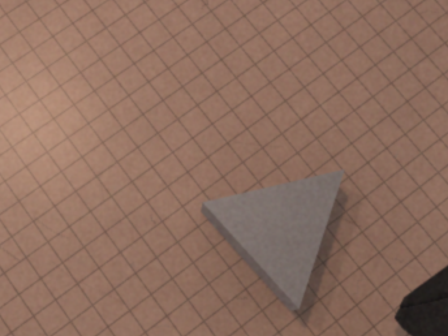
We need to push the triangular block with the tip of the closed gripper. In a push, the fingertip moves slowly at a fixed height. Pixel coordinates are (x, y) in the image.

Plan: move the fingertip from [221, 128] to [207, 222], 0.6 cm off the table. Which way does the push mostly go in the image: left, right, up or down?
down

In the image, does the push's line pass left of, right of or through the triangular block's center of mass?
Left of it

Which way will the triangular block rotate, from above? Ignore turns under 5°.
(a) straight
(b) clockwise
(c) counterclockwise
c
